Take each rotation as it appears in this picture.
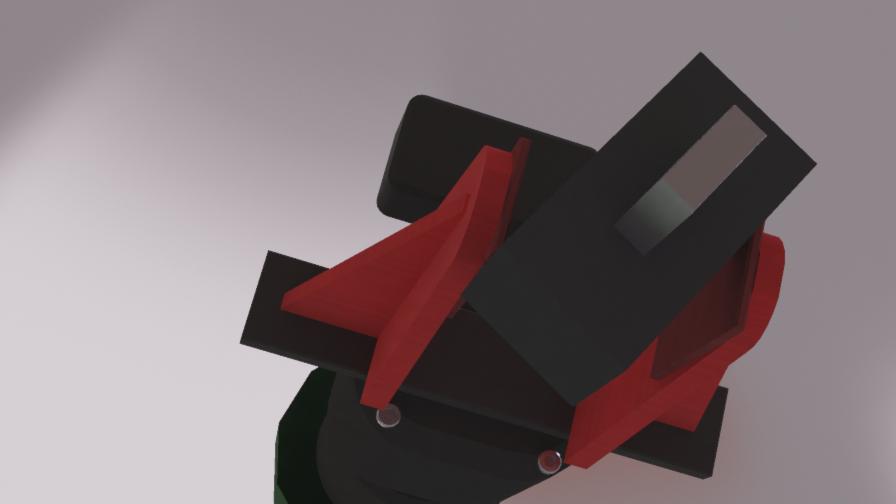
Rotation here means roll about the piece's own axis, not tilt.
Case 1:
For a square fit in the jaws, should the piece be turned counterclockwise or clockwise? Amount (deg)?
Counterclockwise, 29°
